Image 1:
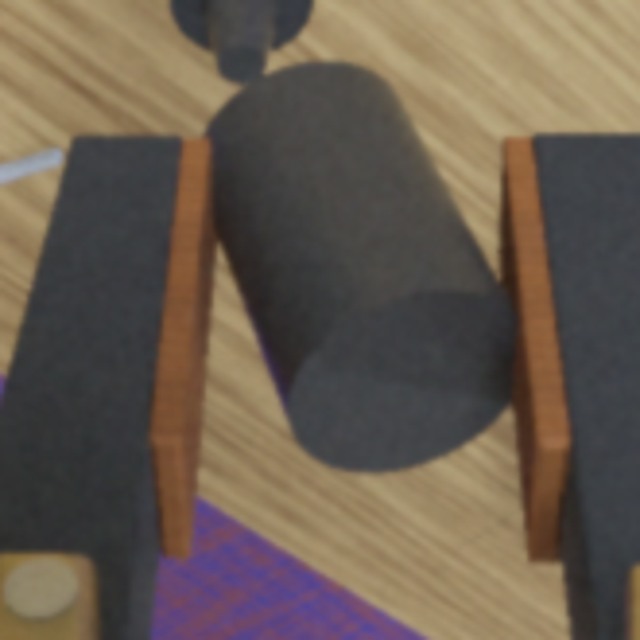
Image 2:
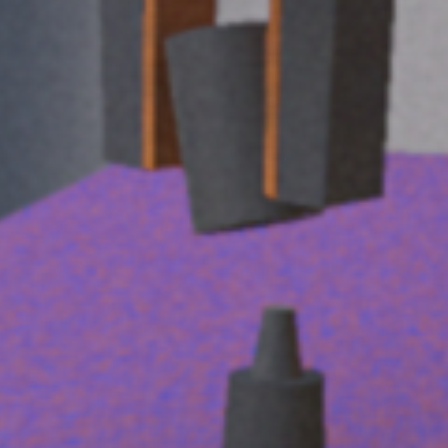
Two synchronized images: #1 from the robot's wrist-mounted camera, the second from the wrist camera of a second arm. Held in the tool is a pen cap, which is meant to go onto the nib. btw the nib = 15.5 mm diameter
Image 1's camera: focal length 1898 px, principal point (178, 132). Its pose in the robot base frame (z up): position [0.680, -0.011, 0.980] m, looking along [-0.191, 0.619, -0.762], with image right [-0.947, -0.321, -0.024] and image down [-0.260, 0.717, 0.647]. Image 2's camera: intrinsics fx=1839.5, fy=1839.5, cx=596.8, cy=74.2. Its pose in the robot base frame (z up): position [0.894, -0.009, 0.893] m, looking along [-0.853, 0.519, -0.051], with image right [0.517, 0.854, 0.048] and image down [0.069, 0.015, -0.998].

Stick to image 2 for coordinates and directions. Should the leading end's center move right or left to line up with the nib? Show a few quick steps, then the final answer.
Leading end at (259, 225), nib at (279, 307)
Gap along the axis ≈ 11.5 mm
Pushed straight on, it lands at (256, 302)
Its miss has a component of 23.0 px left
Scale that way ≈ 6.92 px/mm
Offset = 23.0 / 6.92 = 3.3 mm
Answer: Right
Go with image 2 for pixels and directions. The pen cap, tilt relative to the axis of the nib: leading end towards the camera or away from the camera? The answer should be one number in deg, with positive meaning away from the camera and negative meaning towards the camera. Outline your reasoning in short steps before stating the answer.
If it were straight, the pen cap would be seen about 82° from end-on
It's seen about 93° from end-on
Its back end leans 93 - 82 = 11° away from the camera, so its leading end points towards the camera
Answer: -11
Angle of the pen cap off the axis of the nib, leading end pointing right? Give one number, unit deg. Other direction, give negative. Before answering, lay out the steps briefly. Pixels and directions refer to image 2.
Leading end at (259, 225)
20 mm back along its center line: (239, 91)
If it were straight, that would be at (264, 89)
The difference has a component of 25.5 px left
At about 6.89 px/mm, that's 25.5 / 6.89 = 3.7 mm
Its back end leans asin(3.7 / 20) = 11° that way, so its leading end points right
Answer: 11
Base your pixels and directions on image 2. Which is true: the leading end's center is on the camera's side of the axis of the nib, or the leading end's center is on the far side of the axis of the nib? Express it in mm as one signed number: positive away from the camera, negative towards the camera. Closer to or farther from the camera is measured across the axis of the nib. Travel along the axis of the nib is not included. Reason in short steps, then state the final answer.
Image 2: leading end at (259, 225), nib at (279, 307)
Image 1: leading end at (301, 148), nib at (241, 65)
Let g be the gap along the axis, d the offset away from image 2's camera, and s the offset to the right in image 2
s ≈ -3.3 mm
In image 2 it looks 12.0 mm out along the axis: 0.98 g + 0.18 d = 12.0
In image 1 it looks 5.2 mm across the axis (right is positive): 0.75 d - 0.66 s = 5.2
Solving: g = 11.5 mm, d = 4.0 mm
Answer: 4.0
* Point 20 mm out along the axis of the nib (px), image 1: (241, 214)
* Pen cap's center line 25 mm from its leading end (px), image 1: (393, 349)
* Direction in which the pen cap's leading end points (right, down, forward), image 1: [-0.24, -0.61, 0.75]
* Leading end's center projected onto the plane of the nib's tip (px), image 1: (297, 66)
